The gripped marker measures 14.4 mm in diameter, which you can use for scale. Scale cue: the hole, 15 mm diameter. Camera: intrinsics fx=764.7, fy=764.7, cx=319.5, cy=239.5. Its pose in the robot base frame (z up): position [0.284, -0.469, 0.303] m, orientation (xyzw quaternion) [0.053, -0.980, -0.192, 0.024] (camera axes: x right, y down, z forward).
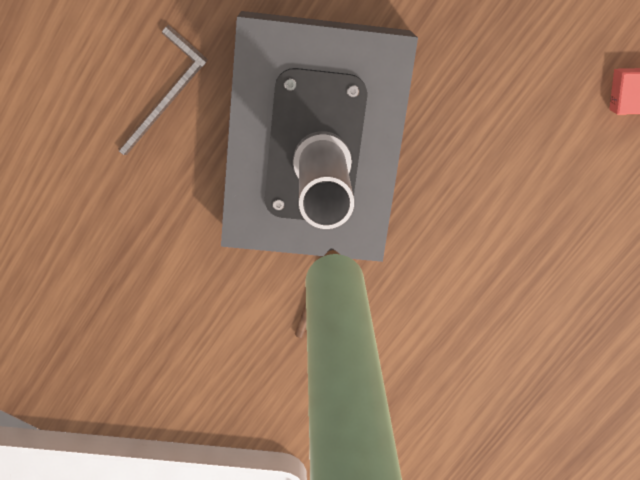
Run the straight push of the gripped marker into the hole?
Yes. It's lined up and straight, so slide it straight in.
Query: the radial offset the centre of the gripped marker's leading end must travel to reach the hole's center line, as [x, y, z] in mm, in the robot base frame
[0.0, 0.0, 0.0]
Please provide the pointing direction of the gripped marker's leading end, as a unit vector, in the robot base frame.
[0.00, 0.00, -1.00]
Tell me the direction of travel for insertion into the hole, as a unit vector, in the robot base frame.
[0.00, 0.00, -1.00]
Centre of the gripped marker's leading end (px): [331, 250]
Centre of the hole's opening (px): [326, 203]
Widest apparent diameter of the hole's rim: 47 px
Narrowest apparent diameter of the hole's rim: 44 px
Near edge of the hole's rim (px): [324, 180]
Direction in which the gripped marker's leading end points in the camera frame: [-0.03, -0.38, 0.92]
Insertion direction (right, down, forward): [-0.03, -0.38, 0.93]
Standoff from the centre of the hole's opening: 38.3 mm
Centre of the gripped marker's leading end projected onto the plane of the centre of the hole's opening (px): [326, 203]
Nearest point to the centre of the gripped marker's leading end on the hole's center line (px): [331, 250]
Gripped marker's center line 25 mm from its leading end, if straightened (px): [335, 291]
